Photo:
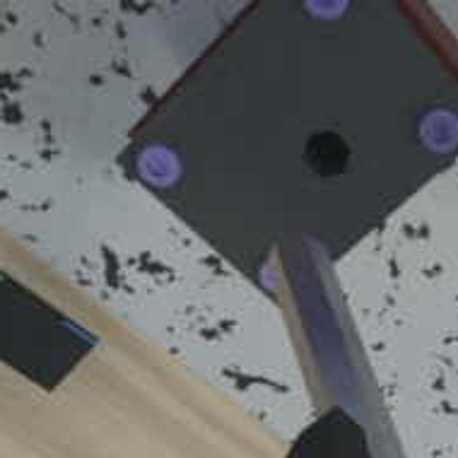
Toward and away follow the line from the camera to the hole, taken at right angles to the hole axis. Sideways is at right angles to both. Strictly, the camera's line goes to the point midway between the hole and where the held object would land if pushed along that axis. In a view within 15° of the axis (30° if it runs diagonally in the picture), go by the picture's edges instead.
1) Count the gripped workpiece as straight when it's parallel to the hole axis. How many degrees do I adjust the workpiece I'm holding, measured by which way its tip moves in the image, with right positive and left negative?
27°
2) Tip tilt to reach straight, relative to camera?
17° away from the camera.
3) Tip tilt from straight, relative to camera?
17° toward the camera.
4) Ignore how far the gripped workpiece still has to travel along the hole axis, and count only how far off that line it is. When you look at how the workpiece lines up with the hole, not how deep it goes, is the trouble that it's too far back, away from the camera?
Yes
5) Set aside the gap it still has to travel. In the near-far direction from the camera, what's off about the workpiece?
It's too far from the camera.
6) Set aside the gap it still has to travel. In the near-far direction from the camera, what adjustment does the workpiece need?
Move it nearer the camera.
